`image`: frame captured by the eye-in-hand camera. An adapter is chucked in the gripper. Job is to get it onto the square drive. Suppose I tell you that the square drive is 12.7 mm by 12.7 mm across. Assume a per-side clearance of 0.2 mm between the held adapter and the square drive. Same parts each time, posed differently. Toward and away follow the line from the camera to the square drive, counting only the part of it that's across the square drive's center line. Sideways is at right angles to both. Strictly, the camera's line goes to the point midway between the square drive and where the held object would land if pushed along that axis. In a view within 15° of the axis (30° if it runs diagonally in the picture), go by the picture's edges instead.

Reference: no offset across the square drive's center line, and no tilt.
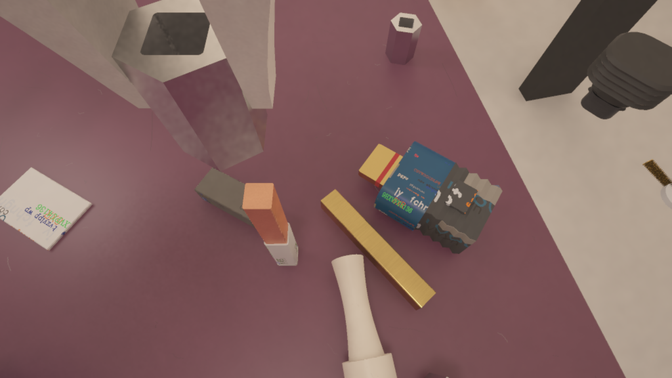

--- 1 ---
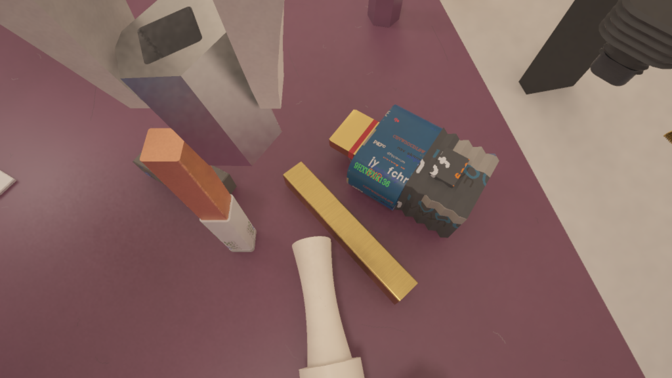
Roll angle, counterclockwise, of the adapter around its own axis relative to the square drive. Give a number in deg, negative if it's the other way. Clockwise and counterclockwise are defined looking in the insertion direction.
23.6
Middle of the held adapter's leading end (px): (239, 132)

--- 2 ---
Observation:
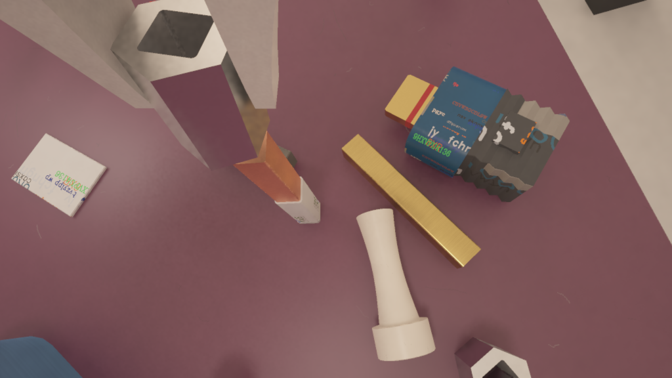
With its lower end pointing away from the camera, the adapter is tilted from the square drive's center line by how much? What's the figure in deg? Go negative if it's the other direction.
-1.2
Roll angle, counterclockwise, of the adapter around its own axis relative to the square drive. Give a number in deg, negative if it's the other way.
-10.5
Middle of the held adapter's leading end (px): (226, 133)

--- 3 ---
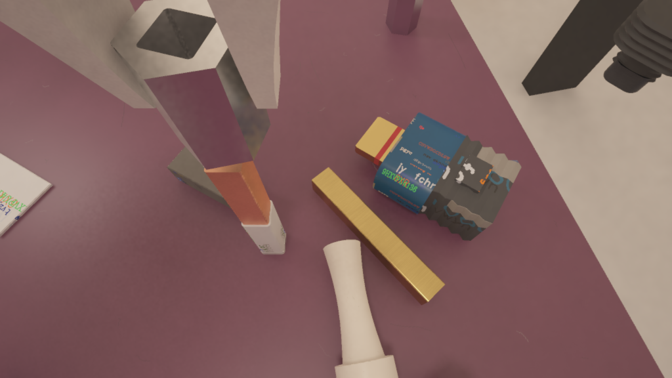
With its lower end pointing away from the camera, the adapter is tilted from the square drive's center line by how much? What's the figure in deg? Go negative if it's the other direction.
-0.1
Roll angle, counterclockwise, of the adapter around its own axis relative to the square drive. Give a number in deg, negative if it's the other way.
-16.6
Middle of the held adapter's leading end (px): (226, 133)

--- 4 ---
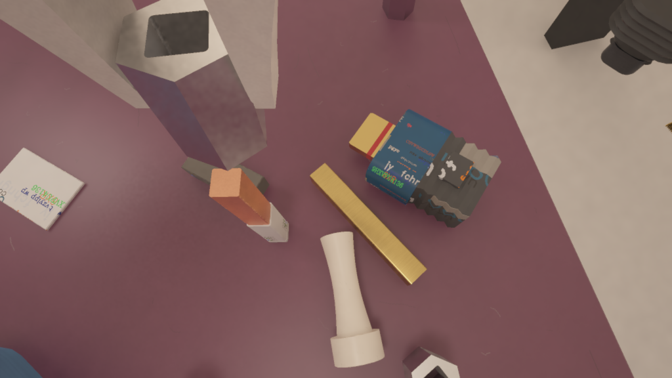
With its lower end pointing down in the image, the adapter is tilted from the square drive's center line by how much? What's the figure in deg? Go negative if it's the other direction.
7.0
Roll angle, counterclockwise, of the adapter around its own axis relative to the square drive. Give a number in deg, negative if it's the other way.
8.8
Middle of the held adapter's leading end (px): (227, 133)

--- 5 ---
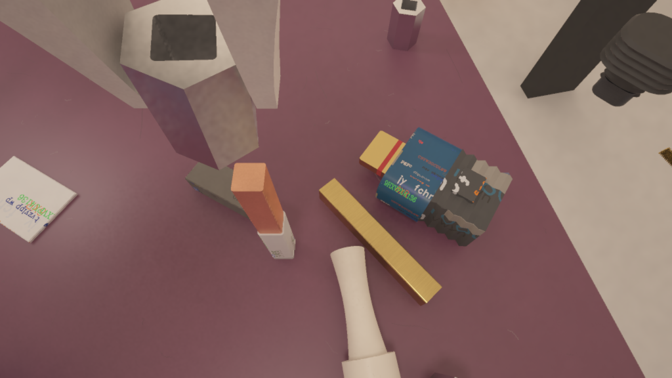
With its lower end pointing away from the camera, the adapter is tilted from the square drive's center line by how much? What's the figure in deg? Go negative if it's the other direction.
5.7
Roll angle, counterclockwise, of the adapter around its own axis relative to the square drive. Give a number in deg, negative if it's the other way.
9.1
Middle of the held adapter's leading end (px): (218, 131)

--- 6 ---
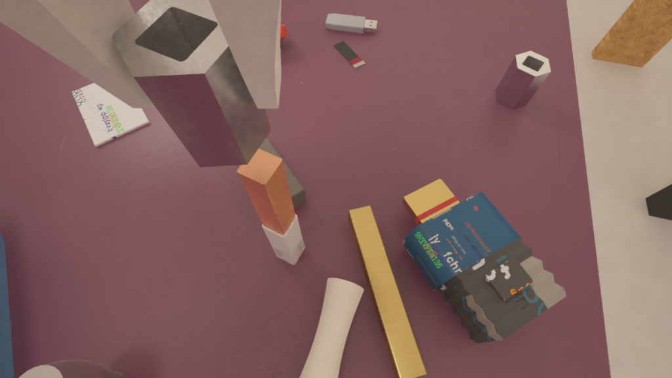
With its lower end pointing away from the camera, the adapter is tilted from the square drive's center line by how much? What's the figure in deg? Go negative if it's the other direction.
2.1
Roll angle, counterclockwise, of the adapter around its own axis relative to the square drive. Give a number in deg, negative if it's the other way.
0.9
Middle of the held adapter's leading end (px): (226, 133)

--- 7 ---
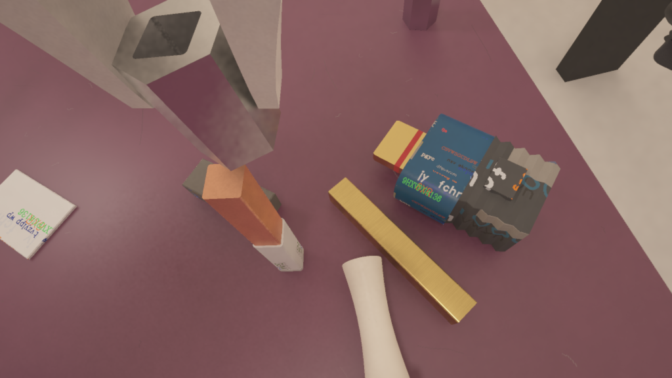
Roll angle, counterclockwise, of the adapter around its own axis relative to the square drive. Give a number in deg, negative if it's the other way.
-5.7
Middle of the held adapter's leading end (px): (241, 132)
